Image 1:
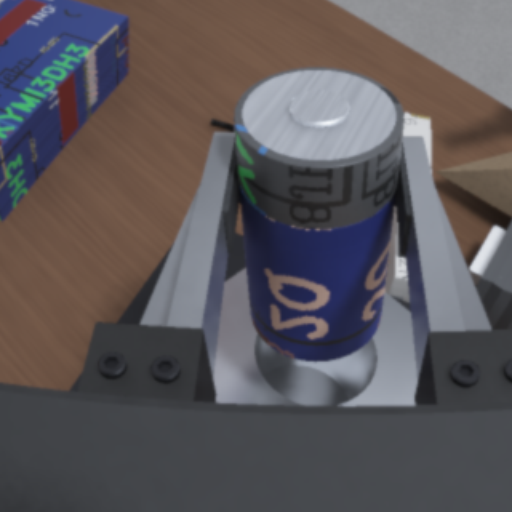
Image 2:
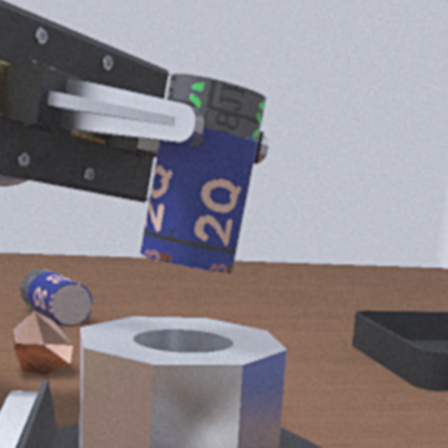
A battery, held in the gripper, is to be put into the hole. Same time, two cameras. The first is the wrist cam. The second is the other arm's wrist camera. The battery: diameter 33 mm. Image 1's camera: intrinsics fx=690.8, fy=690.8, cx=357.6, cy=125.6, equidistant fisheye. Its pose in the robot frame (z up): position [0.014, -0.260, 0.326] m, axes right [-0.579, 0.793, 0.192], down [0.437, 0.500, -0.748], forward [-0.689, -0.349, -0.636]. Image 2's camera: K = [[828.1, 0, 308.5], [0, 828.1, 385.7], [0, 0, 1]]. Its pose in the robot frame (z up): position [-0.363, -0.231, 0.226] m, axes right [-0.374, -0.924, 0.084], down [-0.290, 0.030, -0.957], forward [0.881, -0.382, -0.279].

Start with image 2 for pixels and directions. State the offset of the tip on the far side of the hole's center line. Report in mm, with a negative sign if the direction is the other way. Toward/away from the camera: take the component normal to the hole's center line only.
5.2

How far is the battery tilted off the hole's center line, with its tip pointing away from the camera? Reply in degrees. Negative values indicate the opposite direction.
-4

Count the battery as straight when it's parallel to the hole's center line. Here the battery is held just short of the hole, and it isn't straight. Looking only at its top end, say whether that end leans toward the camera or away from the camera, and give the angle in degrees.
Away from the camera, 4°

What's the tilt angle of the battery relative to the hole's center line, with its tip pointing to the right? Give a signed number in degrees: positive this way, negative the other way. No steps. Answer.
-8

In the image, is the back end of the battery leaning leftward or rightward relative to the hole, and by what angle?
Rightward, 8°
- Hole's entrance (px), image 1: [316, 351]
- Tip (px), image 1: [316, 308]
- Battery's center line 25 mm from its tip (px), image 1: [316, 240]
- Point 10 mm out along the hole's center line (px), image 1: [321, 333]
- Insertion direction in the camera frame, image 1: [-0.19, 0.75, 0.64]
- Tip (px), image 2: [186, 263]
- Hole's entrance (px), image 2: [183, 340]
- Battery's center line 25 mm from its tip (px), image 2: [199, 192]
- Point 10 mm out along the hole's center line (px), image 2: [184, 313]
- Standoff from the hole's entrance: 26.8 mm
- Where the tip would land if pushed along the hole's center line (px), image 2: [183, 337]
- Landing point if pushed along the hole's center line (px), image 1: [302, 360]
